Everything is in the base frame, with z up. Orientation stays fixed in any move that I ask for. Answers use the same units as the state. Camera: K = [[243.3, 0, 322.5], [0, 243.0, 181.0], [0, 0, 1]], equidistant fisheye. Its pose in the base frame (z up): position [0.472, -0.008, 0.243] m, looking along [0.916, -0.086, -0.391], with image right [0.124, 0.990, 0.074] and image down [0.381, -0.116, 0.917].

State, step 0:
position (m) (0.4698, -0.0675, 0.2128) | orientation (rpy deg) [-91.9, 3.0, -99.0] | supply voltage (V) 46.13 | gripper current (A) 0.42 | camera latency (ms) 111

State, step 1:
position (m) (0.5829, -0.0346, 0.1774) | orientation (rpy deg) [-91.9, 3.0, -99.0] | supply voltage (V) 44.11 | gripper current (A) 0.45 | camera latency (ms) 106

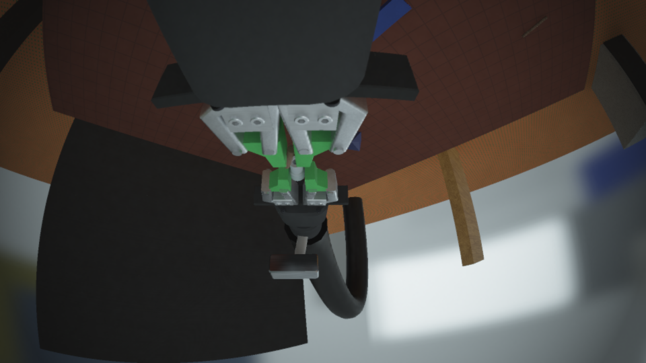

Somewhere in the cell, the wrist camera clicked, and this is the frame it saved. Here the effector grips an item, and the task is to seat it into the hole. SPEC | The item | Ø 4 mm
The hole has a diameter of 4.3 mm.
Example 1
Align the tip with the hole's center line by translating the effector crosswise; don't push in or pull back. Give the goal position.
(0.5837, -0.0286, 0.1735)
